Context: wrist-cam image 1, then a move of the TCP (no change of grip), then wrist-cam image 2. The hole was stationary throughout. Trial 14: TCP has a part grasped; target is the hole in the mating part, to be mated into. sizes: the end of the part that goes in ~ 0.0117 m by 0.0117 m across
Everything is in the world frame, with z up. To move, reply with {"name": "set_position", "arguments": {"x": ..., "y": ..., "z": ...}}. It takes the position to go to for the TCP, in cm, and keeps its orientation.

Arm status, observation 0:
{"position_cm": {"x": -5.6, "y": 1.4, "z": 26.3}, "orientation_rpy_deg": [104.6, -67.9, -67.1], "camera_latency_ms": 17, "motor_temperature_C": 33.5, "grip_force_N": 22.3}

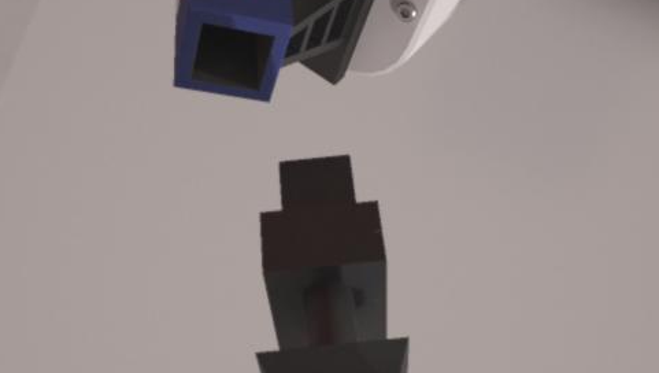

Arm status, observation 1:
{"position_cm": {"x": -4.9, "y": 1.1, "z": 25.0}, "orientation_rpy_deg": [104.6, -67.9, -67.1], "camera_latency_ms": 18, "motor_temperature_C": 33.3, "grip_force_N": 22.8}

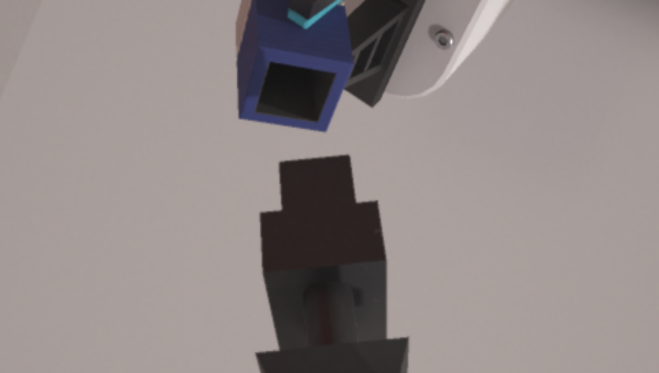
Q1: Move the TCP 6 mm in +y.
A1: {"name": "set_position", "arguments": {"x": -4.9, "y": 1.7, "z": 25.0}}
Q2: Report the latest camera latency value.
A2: 18 ms
